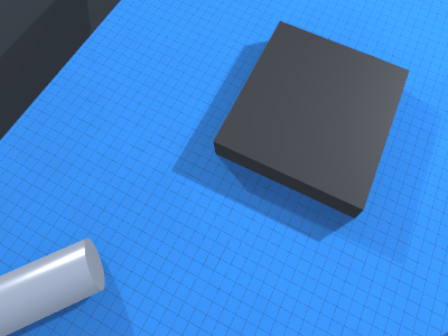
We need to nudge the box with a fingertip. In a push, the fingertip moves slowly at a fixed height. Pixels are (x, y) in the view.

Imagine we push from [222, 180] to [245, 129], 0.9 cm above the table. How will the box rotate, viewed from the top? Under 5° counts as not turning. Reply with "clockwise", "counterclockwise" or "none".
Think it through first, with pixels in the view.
In the view, it goes mostly up.
The center of mass is at [314, 111].
The push's line passes left of the center of mass.
Pushing up, left of the center of mass, turns it clockwise.
Answer: clockwise
